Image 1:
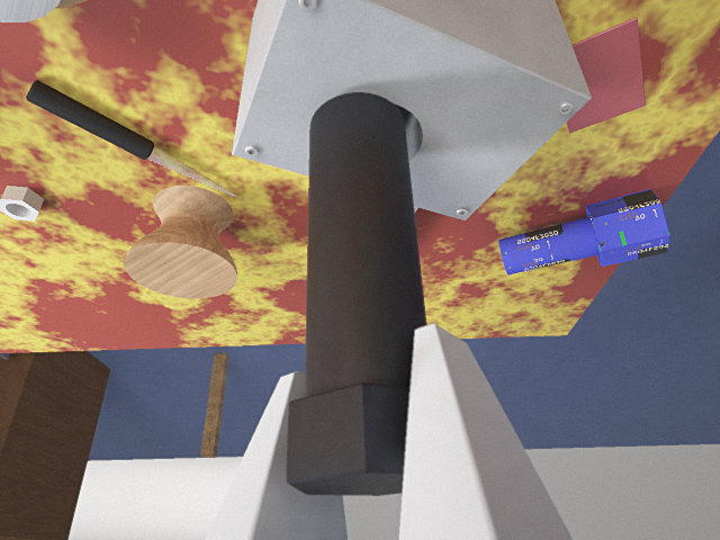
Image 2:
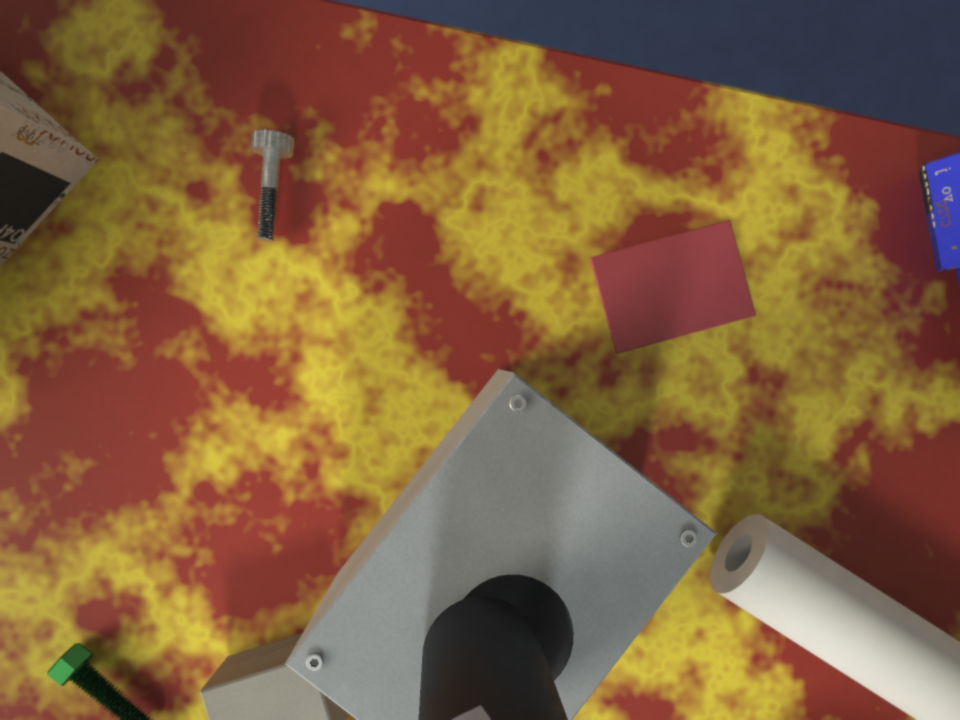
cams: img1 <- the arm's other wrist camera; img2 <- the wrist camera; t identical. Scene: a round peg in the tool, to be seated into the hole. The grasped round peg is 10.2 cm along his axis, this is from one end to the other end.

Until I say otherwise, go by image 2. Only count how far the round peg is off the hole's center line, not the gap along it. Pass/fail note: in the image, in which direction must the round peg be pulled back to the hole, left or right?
Right
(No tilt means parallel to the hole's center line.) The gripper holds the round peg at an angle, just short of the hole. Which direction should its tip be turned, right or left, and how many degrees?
Right, 2 degrees
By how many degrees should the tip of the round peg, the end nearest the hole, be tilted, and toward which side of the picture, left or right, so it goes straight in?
2° to the right
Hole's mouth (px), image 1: (374, 140)
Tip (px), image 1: (357, 130)
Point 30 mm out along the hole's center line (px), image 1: (378, 213)
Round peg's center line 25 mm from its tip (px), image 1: (360, 194)
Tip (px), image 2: (481, 655)
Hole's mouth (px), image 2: (512, 636)
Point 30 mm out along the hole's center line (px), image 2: (522, 691)
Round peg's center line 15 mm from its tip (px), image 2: (485, 682)
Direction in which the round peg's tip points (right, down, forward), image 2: [-0.05, 0.02, 1.00]
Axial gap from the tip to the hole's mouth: 2.7 mm
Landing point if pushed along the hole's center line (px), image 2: (481, 651)
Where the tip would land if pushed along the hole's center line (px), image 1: (357, 124)
